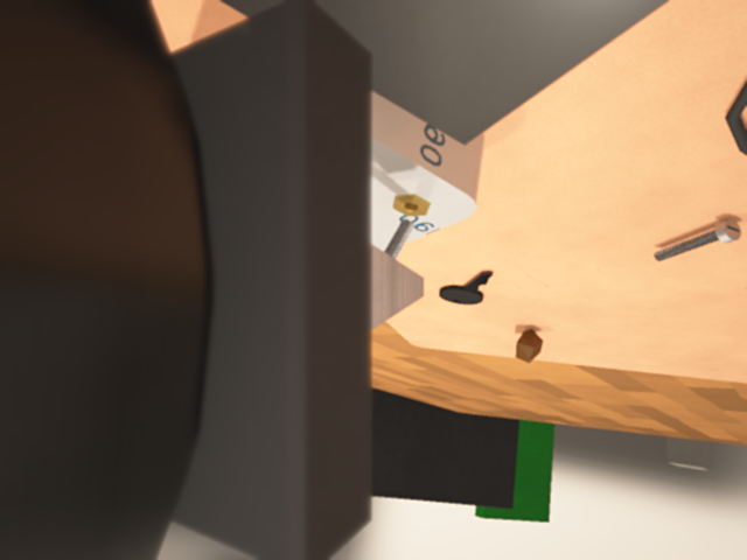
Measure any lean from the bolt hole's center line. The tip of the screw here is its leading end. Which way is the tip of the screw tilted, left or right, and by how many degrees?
Right, 15 degrees
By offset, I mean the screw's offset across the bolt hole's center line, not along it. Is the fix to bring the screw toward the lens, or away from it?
Away from the lens, 1.9 mm.
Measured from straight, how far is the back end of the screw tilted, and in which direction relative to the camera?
14°, toward the camera
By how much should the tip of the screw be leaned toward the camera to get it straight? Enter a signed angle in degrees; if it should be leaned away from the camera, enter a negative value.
14°
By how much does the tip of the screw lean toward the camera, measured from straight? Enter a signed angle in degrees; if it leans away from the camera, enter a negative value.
-14°
